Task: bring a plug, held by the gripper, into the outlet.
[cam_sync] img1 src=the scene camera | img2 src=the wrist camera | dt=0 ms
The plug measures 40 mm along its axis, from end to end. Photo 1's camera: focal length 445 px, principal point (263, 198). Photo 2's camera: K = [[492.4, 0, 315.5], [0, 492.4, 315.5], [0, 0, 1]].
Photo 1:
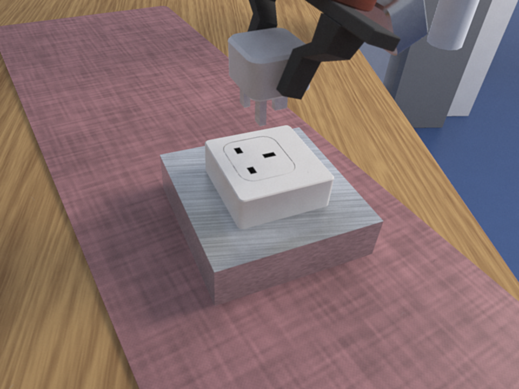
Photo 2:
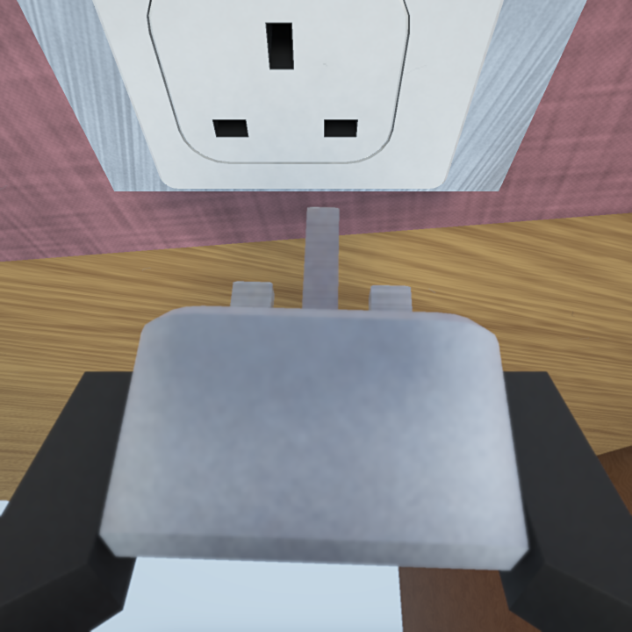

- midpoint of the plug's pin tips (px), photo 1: (267, 110)
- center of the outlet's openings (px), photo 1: (258, 157)
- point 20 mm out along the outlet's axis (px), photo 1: (260, 131)
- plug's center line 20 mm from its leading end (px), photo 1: (268, 78)
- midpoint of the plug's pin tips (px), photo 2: (322, 255)
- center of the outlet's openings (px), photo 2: (282, 86)
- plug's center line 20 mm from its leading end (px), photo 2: (318, 387)
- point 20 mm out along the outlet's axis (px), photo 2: (279, 165)
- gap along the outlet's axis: 38.1 mm
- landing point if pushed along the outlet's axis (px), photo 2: (321, 86)
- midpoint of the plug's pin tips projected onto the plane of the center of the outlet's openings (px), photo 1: (263, 163)

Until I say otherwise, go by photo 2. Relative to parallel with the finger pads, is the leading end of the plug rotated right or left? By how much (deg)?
2 degrees right

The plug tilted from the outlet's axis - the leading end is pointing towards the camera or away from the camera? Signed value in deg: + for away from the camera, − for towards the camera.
-2

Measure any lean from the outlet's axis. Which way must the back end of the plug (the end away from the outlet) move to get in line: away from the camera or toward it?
Toward it

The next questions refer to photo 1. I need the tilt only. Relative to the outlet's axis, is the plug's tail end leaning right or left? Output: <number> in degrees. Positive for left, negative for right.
3
